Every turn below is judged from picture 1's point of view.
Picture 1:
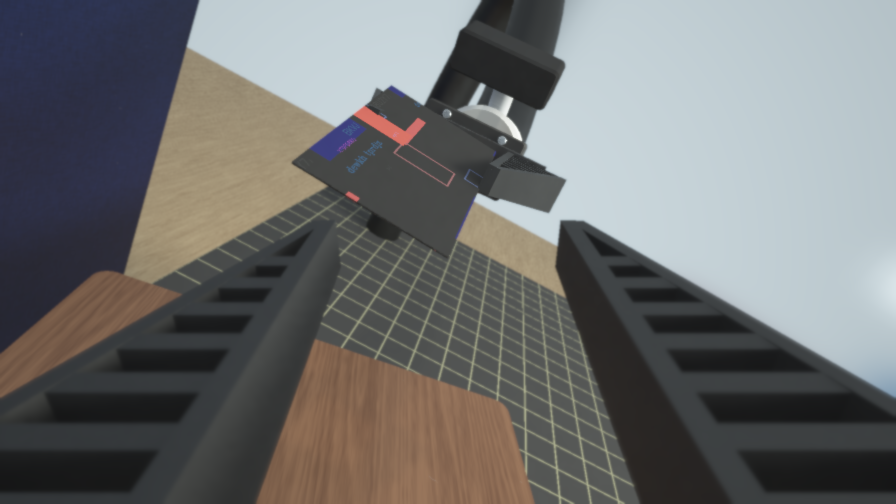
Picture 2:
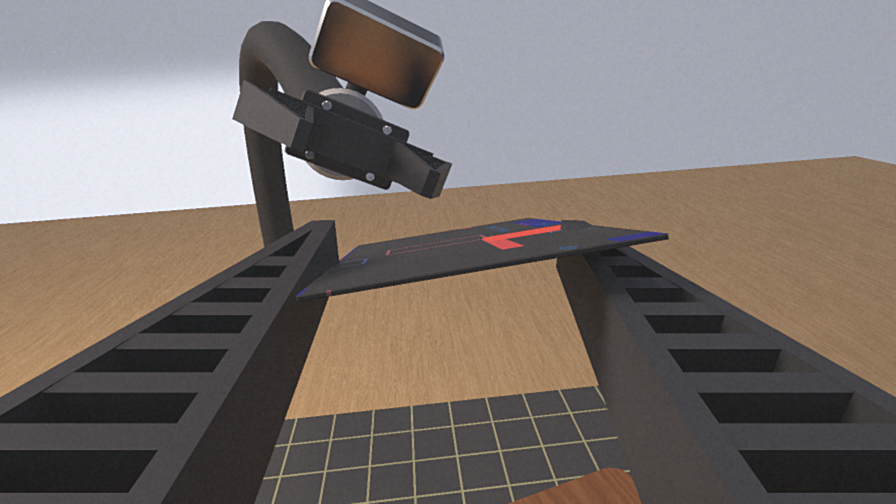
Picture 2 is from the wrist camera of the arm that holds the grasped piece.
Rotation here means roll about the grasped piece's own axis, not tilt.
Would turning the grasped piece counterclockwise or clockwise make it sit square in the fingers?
Counterclockwise
